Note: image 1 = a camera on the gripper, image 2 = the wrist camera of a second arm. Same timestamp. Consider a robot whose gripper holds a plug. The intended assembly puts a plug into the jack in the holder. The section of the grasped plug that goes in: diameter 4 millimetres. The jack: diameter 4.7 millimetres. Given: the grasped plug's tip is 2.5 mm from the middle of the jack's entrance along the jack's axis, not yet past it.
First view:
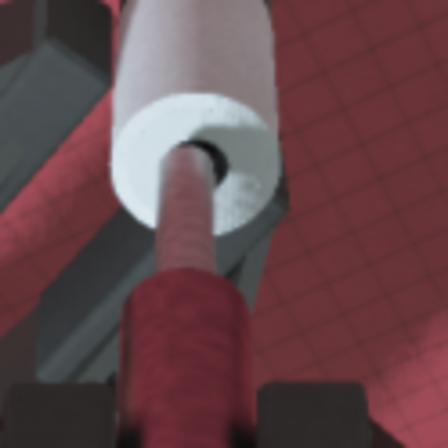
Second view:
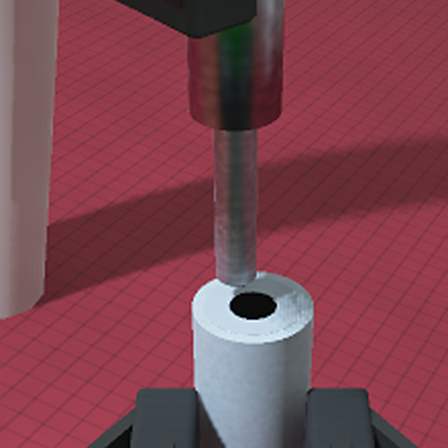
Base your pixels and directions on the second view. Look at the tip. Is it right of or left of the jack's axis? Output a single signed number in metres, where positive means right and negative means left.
-0.0017
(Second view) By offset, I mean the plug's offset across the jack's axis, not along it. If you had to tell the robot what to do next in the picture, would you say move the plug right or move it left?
I'd say move it right.
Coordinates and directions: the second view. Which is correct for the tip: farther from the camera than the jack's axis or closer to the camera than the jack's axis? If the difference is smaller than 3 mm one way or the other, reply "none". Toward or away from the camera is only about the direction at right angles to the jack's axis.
none
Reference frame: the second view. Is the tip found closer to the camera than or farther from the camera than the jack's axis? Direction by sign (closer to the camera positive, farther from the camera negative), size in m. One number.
-0.0009
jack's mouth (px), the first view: (195, 167)
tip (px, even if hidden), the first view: (185, 165)
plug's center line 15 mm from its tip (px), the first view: (185, 292)
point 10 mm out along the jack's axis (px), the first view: (196, 247)
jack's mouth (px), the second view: (253, 305)
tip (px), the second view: (236, 279)
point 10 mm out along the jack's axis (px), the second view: (253, 218)
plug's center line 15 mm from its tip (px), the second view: (235, 140)
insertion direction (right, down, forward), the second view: [-0.01, 0.75, 0.67]
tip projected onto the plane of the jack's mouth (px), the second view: (236, 300)
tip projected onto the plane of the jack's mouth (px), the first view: (185, 146)
